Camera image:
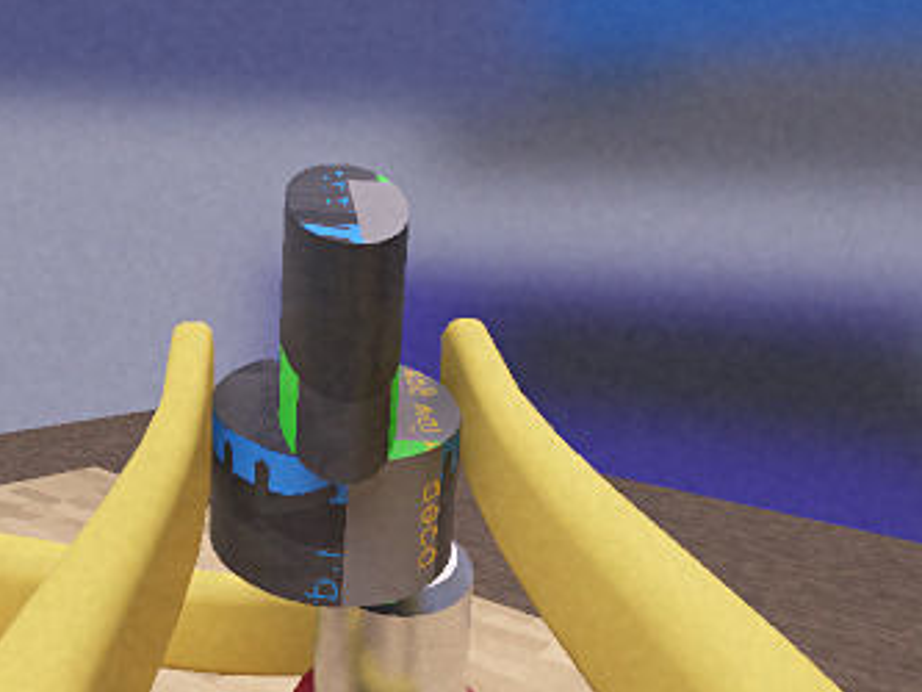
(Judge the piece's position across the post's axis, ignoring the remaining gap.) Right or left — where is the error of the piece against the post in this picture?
Left

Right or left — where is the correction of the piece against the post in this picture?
Right

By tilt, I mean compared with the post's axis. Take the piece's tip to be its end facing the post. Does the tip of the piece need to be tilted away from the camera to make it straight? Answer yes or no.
yes

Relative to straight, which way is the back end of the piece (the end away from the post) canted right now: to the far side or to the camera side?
Far side

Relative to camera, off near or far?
Near
